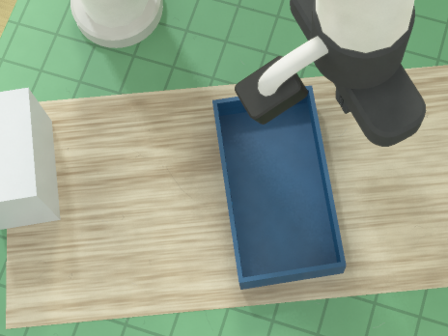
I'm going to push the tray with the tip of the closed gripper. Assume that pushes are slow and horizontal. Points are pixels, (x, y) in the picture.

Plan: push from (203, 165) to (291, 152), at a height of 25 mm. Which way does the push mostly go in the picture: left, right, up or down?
right

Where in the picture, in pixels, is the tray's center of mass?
(276, 187)

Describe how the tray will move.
It slides, and turns clockwise by about 30° (seen from above).
